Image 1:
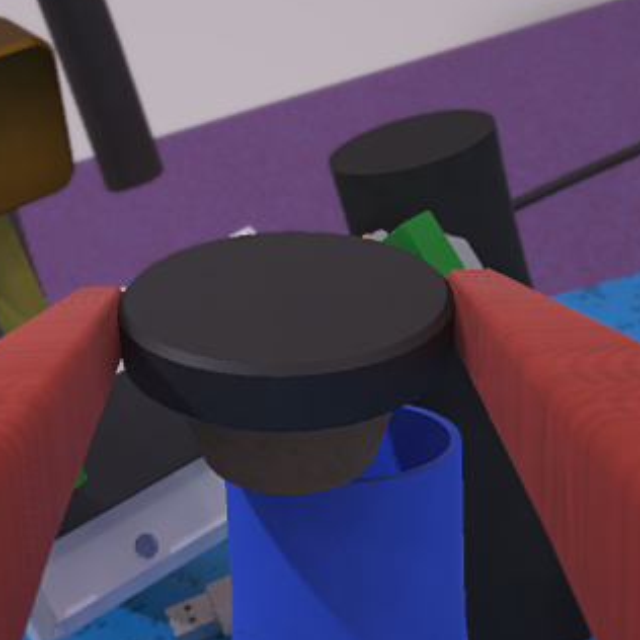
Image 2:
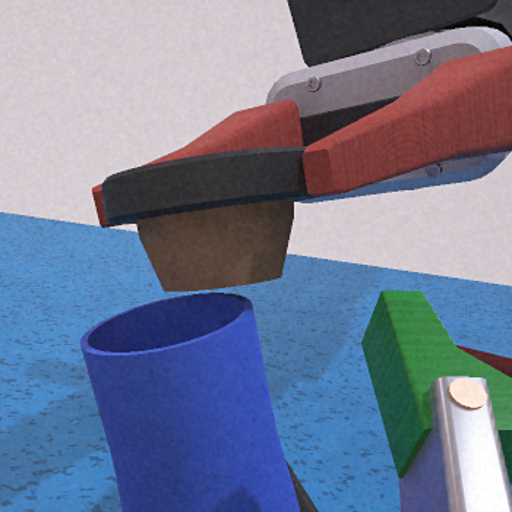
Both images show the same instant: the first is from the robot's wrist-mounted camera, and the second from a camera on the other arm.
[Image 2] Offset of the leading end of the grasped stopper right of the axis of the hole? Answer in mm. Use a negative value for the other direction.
12.6
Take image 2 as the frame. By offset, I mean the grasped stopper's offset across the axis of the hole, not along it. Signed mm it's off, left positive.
-12.6 mm
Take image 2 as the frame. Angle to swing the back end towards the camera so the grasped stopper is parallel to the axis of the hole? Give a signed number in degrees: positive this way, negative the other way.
10
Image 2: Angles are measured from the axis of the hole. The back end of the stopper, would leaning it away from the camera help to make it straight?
No
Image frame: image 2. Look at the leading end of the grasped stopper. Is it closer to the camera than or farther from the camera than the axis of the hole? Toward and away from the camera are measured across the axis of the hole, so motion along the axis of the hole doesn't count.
Farther
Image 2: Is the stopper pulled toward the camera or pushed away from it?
pushed
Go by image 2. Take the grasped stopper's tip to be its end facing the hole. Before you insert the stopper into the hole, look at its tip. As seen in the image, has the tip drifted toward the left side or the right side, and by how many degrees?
The left side, 6 degrees
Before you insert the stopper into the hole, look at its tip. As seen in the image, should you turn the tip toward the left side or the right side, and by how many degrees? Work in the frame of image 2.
The right side, 6 degrees
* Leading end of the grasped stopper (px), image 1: (288, 444)
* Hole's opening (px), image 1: (339, 436)
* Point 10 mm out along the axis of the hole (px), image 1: (337, 370)
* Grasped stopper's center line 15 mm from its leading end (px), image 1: (285, 345)
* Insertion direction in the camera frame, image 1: [0.07, 0.98, 0.19]
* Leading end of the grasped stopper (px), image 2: (222, 283)
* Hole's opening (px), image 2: (165, 321)
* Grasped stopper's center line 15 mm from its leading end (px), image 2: (213, 208)
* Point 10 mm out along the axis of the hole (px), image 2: (153, 272)
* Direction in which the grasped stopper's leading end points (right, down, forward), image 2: [0.13, 0.98, 0.14]
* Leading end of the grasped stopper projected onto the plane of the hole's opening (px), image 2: (225, 299)
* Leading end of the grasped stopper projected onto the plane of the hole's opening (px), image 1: (290, 468)
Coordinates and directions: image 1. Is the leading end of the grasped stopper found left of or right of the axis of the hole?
Left
